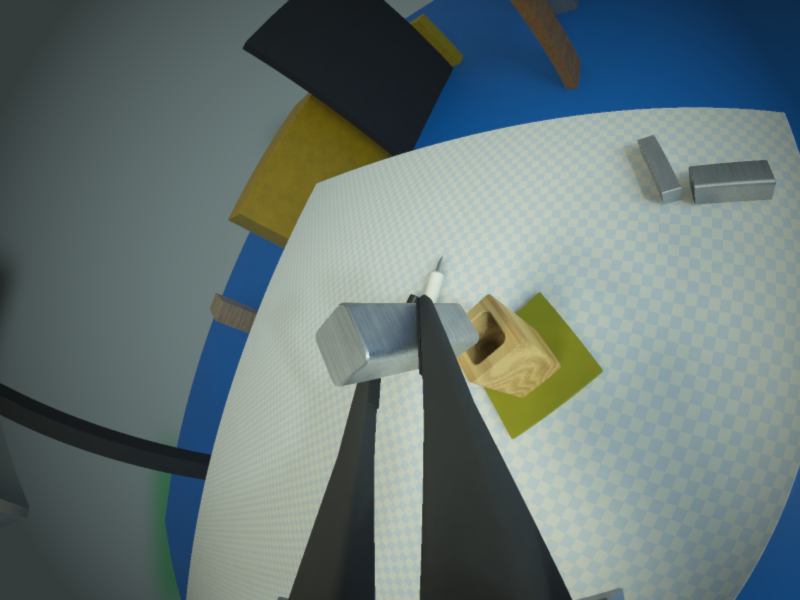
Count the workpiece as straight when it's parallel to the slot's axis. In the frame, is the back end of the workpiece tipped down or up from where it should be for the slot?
down
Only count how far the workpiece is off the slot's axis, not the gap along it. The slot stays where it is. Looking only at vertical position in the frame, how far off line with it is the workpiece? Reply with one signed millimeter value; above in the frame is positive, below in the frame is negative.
-3.8 mm
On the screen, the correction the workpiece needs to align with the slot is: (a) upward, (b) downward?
(a) upward
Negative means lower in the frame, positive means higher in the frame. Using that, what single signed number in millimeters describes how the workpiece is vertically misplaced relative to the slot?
-3.8 mm
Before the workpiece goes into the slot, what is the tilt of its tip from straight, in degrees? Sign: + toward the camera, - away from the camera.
-12°
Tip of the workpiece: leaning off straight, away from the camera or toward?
Away
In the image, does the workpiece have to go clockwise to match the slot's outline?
No.
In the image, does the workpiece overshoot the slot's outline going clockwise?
Yes.
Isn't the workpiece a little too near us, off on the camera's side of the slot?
Yes
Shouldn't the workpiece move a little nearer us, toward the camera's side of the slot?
No
